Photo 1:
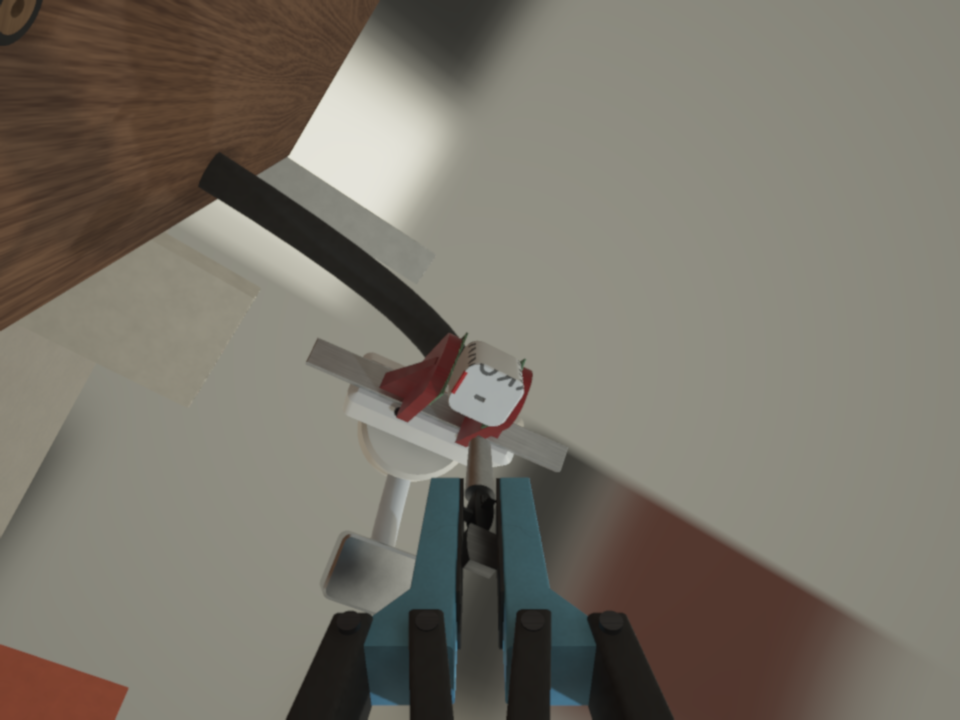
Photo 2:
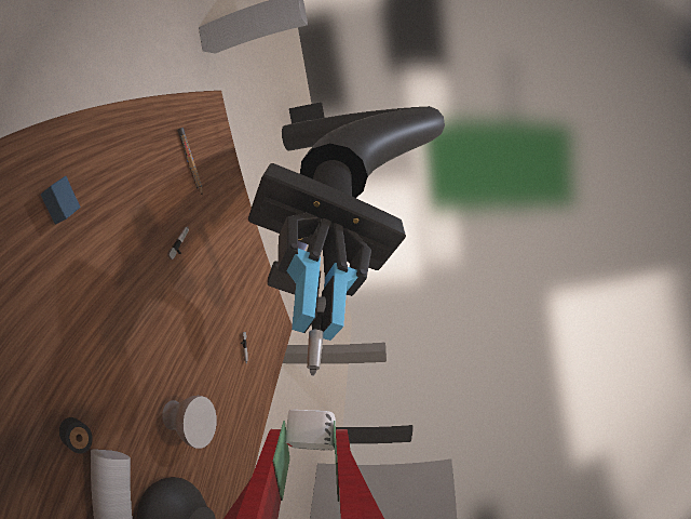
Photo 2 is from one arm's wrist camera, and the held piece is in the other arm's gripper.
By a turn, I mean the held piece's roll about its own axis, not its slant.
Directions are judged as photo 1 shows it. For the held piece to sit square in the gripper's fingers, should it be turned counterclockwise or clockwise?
counterclockwise
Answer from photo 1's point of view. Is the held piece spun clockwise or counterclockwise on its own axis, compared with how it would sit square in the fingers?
clockwise
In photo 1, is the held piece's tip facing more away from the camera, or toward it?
away
